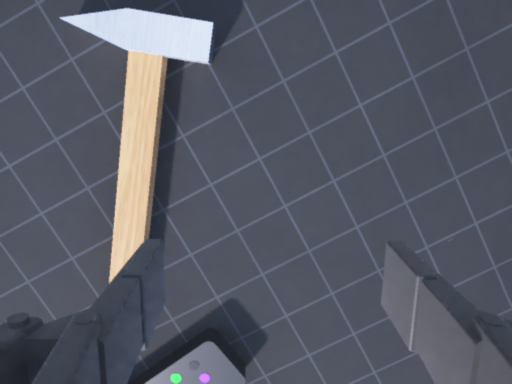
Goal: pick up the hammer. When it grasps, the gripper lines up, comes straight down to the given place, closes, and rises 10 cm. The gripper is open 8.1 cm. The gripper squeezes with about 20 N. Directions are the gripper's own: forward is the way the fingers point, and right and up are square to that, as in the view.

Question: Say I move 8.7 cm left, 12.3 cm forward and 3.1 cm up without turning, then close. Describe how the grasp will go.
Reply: It's held firmly, and lifts cleanly.

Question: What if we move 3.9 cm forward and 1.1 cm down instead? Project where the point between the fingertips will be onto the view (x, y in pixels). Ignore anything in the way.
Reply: (269, 259)

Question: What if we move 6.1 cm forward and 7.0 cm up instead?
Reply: (270, 80)

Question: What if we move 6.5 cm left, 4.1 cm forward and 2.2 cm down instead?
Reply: (131, 278)

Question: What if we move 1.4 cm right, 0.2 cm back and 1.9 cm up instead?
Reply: (314, 226)

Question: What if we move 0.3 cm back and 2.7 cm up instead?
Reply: (276, 203)

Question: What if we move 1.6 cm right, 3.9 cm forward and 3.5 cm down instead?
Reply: (301, 305)

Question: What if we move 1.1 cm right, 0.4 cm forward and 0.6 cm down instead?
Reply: (302, 282)

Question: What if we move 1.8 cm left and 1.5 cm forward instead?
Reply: (227, 256)
